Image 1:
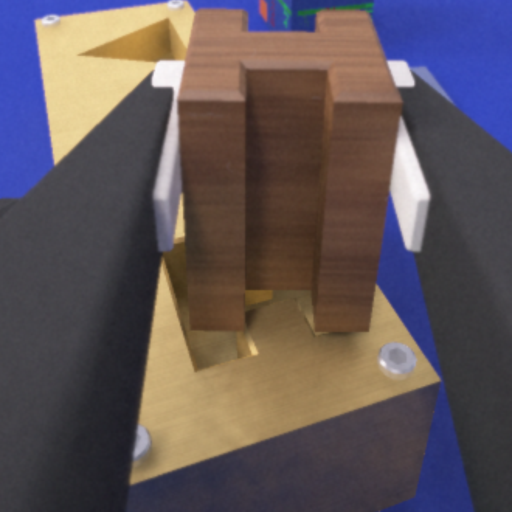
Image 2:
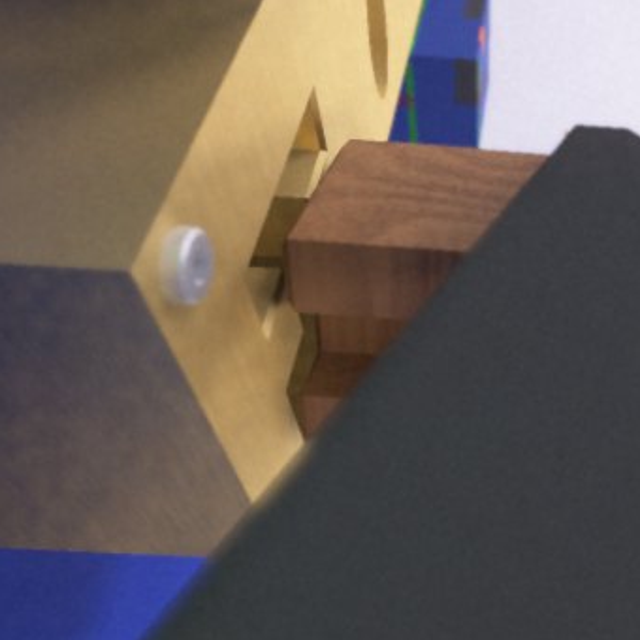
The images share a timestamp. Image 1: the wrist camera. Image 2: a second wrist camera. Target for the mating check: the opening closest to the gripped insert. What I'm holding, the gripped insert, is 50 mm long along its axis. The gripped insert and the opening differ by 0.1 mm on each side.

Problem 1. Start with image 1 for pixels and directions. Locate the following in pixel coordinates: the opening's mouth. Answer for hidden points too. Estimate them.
(255, 279)
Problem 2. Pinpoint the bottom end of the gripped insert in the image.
(277, 270)
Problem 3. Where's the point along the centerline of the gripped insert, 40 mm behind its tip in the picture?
(283, 97)
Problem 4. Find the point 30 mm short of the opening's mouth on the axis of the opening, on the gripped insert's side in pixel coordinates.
(255, 157)
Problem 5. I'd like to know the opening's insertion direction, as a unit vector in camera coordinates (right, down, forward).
[0.00, 0.86, 0.51]
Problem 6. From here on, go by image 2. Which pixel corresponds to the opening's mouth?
(308, 264)
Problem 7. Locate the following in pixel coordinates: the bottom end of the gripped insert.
(323, 288)
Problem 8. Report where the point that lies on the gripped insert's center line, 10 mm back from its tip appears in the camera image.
(395, 292)
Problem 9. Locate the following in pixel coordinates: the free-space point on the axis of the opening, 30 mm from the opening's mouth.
(529, 277)
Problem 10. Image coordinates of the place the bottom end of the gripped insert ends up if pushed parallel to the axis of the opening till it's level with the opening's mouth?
(312, 287)
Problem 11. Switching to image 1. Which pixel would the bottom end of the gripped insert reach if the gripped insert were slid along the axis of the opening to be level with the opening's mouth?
(277, 275)
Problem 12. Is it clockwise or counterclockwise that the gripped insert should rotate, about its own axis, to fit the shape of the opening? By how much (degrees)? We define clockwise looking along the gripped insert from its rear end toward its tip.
Counterclockwise, 19.2°
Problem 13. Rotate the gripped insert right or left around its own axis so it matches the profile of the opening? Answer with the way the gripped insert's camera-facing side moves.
Right
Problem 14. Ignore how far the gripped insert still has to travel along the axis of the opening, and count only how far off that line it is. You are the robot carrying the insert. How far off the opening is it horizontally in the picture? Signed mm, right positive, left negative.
+4.3 mm
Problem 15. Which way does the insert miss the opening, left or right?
right
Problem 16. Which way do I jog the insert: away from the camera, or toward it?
toward
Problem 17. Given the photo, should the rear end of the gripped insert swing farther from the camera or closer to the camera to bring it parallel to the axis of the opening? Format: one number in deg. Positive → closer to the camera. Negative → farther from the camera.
0.3
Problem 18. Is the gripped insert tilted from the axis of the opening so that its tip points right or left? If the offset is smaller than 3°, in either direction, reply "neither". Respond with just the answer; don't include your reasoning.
neither
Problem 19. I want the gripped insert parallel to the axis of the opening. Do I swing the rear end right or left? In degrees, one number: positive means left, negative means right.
0.7
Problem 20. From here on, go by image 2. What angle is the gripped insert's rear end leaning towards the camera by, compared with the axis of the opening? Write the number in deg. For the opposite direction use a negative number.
-0.6
